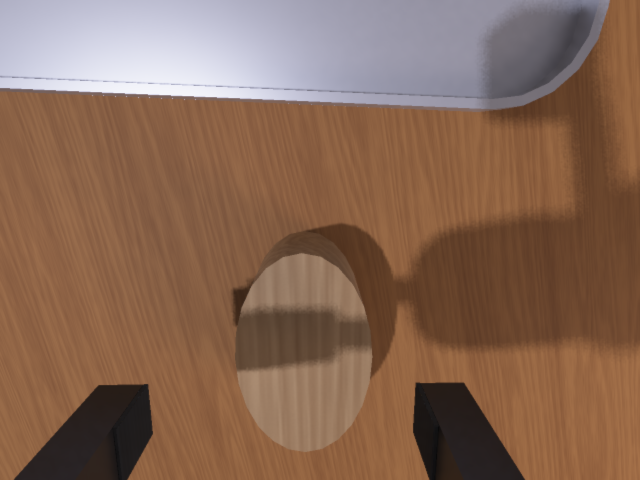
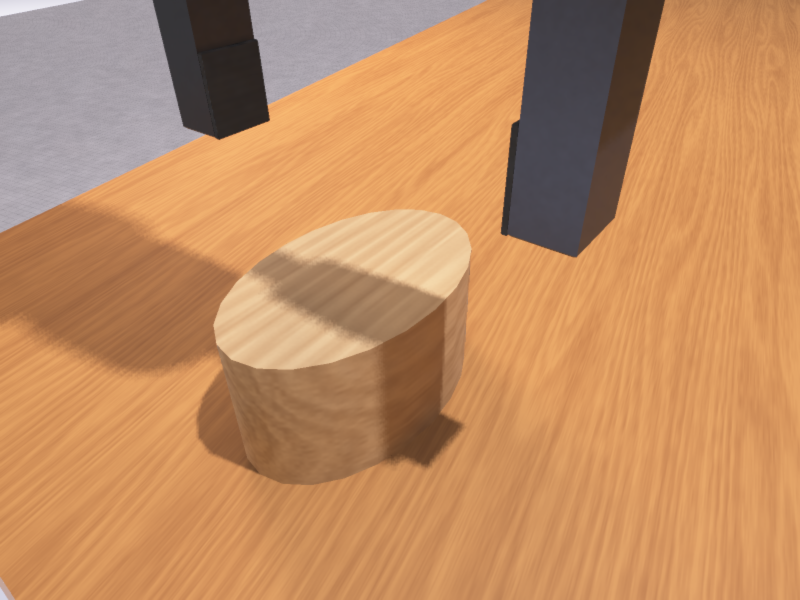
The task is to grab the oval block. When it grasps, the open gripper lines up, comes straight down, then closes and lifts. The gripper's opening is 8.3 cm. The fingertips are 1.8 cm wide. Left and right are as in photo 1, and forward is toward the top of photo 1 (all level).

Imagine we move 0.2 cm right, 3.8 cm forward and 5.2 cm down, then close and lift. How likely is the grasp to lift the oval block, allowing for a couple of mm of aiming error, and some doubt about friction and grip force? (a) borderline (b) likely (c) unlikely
a

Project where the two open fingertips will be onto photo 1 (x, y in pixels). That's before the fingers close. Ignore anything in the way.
(195, 251) and (395, 251)

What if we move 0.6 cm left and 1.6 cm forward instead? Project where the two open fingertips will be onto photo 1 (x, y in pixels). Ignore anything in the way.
(128, 363) and (398, 361)

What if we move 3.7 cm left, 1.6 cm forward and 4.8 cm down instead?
(101, 304) and (301, 303)

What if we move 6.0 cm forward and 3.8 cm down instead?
(175, 202) and (398, 202)

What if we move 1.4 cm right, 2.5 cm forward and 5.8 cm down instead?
(228, 277) and (418, 276)

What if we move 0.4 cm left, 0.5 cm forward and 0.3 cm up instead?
(132, 399) and (403, 397)

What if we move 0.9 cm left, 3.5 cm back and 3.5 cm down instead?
(167, 432) and (368, 431)
